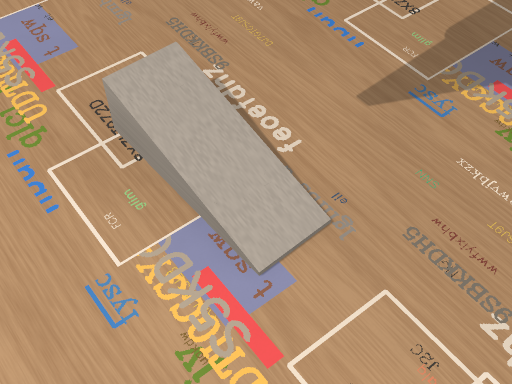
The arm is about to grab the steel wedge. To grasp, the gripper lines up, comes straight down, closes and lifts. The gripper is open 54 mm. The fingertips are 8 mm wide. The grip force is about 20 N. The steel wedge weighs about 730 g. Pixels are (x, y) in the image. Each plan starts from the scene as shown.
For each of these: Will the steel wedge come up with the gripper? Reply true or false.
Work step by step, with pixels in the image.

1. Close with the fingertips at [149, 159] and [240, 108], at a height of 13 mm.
Way in: clear.
The fingers overlap it by 11 mm from their tips.
Width at the pads: 42 mm
Once gripped, the pads press on it head-on.
Weight: about 730 g
Center of mass: [194, 138], 1 mm horizontally from the middle of where it's gripped
The pads can hold that.
Answer: true

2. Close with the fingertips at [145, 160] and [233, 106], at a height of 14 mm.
Way in: clear.
The fingers overlap it by 11 mm from their tips.
Width at the pads: 42 mm
Once gripped, the pads press on it head-on.
Weight: about 730 g
Center of mass: [194, 138], 3 mm horizontally from the middle of where it's gripped
The pads can hold that.
Answer: true

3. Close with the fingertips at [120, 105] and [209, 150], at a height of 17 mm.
Way in: a finger hits the steel wedge at [116, 74].
Answer: false

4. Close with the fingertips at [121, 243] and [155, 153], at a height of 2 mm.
Way in: a finger hits the steel wedge at [145, 109].
Answer: false

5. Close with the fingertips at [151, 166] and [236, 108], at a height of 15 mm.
Way in: clear.
The fingers overlap it by 9 mm from their tips.
Width at the pads: 43 mm
Once gripped, the pads press on it about 5° from head-on.
Weight: about 730 g
Center of mass: [194, 138], 3 mm horizontally from the middle of where it's gripped
The pads can hold that.
Answer: true
